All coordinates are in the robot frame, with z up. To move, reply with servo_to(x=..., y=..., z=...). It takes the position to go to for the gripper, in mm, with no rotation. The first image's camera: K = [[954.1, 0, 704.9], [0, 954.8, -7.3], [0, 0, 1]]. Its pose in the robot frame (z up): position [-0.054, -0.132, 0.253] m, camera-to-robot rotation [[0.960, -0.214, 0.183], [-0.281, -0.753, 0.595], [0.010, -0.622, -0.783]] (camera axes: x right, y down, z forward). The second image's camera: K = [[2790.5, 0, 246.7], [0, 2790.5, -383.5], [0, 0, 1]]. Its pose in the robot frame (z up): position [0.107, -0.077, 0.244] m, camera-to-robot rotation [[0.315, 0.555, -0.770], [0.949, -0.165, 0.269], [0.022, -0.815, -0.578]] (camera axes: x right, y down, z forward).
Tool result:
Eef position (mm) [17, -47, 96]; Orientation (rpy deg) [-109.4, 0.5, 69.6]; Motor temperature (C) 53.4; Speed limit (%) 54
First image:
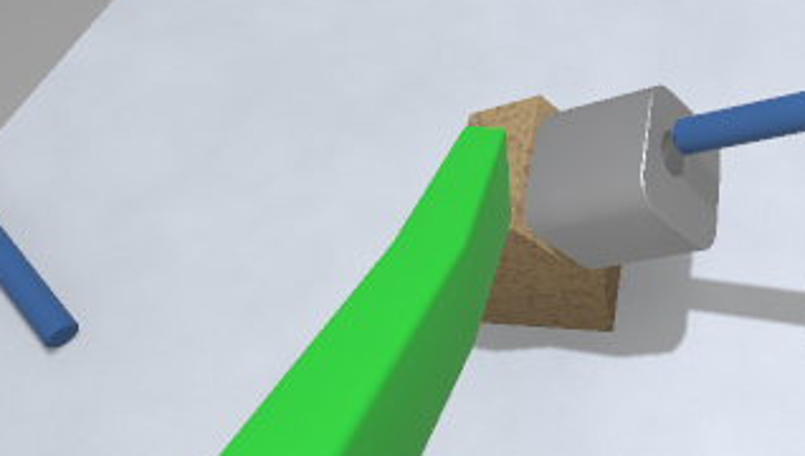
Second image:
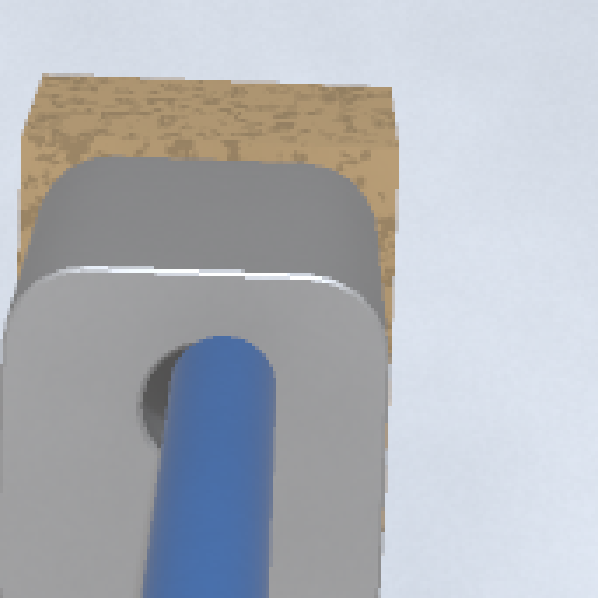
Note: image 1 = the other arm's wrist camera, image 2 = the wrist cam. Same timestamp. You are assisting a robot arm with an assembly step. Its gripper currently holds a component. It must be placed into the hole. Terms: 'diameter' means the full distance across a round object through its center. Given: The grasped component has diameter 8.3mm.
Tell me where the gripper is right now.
[17, -47, 96]
